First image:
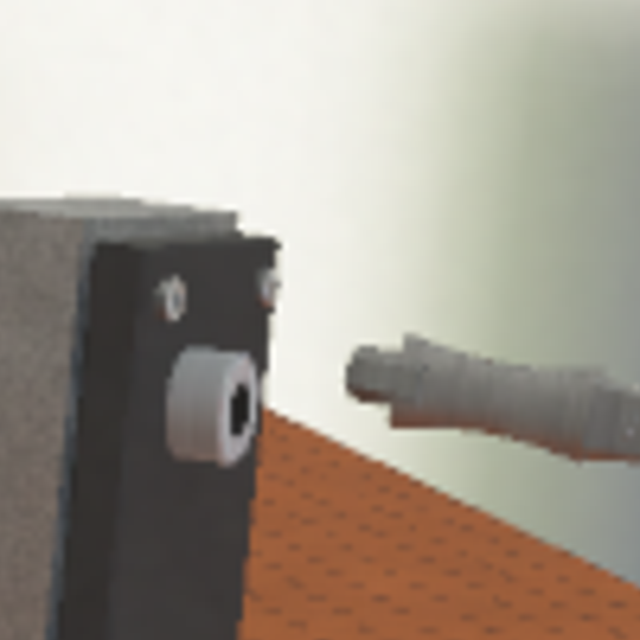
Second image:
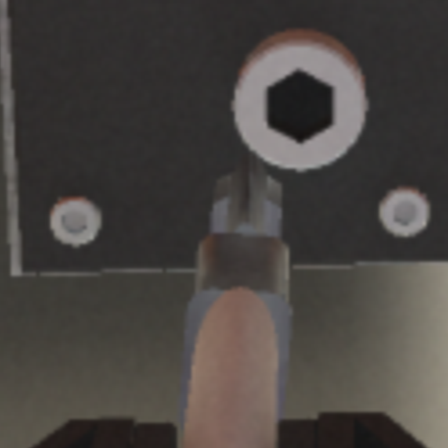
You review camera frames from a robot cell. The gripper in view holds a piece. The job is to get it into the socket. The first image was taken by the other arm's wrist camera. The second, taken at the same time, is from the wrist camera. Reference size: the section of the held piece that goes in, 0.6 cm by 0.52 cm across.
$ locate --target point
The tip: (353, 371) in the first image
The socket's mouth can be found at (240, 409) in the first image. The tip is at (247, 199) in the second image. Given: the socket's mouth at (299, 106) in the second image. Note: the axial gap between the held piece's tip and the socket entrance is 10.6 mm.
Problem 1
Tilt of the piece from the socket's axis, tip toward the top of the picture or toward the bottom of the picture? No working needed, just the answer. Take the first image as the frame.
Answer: Up
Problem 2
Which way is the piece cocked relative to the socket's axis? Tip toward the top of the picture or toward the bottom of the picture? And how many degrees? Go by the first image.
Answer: Up, 3 degrees
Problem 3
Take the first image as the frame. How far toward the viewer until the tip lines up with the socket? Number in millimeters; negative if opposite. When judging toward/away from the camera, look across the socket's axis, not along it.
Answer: 4
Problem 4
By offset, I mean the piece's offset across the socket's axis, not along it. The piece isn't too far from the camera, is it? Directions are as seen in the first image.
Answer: Yes, it is.
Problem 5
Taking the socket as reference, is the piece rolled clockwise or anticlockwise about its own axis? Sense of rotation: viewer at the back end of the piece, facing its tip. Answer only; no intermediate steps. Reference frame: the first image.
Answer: Clockwise
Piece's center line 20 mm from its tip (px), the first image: (533, 405)
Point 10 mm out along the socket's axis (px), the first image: (330, 423)
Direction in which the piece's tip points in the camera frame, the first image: [-0.95, -0.19, 0.24]
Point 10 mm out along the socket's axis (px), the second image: (298, 134)
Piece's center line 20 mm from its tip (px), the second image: (242, 271)
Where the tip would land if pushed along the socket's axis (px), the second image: (253, 165)
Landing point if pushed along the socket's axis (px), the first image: (258, 357)
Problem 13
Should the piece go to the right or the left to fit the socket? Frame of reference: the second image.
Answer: It should go to the right.
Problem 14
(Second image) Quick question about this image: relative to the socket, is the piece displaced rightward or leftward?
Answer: It's displaced leftward.
